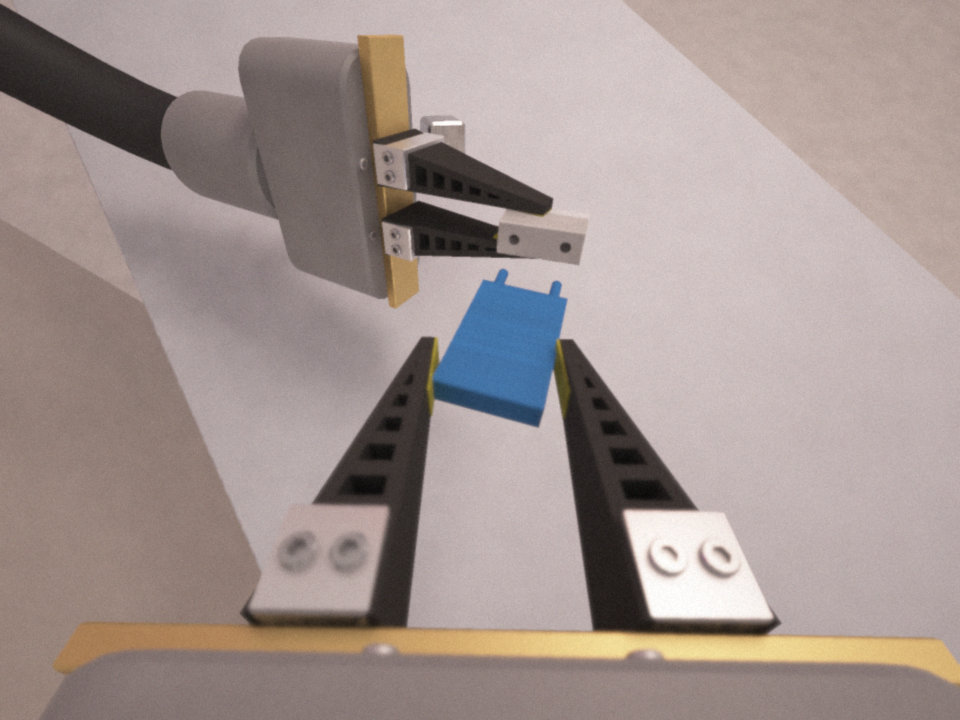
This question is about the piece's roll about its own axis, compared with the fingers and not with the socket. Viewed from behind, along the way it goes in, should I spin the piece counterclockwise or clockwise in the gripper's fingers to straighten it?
counterclockwise

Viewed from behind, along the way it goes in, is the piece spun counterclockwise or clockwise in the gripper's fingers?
clockwise

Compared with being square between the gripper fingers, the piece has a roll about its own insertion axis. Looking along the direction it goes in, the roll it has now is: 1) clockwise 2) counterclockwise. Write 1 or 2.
1

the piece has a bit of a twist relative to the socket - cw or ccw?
cw

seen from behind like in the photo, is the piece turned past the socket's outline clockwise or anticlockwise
clockwise

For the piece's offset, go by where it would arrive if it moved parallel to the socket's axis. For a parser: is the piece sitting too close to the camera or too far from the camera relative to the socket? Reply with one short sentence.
It is too far from the camera.

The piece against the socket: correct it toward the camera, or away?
toward the camera

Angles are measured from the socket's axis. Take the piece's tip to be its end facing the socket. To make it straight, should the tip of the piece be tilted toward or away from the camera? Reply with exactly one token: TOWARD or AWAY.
AWAY
